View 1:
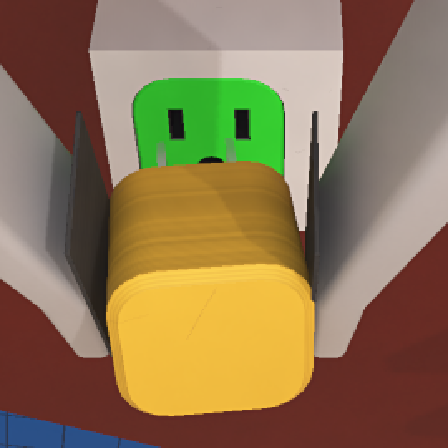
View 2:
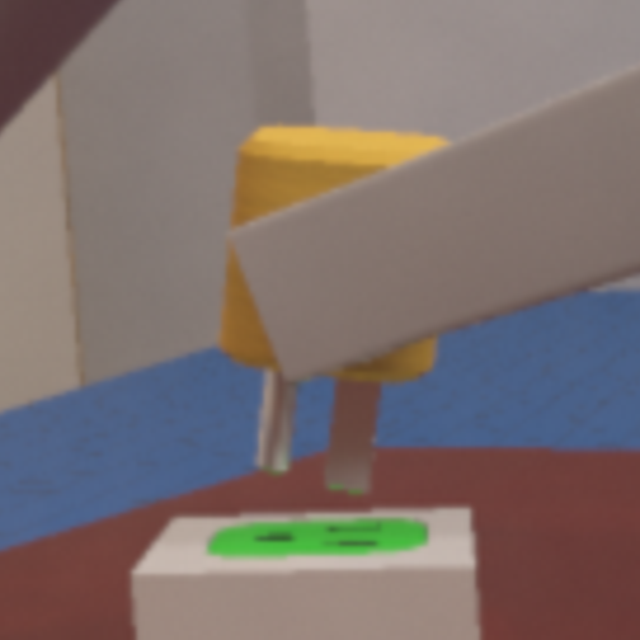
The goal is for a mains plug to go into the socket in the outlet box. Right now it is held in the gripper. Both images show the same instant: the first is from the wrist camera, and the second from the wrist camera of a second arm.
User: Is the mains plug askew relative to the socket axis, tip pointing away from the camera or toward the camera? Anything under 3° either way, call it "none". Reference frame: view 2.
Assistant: Away

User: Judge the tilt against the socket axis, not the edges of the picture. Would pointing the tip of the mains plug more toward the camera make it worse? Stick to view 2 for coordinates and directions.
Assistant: No
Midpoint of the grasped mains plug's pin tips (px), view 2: [312, 473]
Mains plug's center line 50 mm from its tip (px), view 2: [350, 141]
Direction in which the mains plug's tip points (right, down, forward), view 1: [-0.11, -0.67, 0.73]
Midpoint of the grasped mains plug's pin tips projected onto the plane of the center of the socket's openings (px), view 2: [316, 534]
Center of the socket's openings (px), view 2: [315, 537]

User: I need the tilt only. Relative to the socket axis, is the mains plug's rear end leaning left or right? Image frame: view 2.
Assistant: Right

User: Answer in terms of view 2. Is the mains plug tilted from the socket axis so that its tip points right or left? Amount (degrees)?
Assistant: Left, 9.8°
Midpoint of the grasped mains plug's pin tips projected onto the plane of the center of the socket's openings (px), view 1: [199, 145]
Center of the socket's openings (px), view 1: [210, 145]
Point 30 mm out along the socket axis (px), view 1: [203, 256]
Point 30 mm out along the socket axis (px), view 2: [301, 337]

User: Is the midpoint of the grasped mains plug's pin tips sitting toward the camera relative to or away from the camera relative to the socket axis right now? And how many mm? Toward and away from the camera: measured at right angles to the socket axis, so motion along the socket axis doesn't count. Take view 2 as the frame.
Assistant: Away, 2.1 mm
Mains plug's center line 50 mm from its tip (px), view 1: [214, 350]
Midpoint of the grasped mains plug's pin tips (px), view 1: [197, 177]

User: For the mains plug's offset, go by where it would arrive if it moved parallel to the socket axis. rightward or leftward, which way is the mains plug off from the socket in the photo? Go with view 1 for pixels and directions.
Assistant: leftward

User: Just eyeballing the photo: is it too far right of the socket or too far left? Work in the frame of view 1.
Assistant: It's too far left.
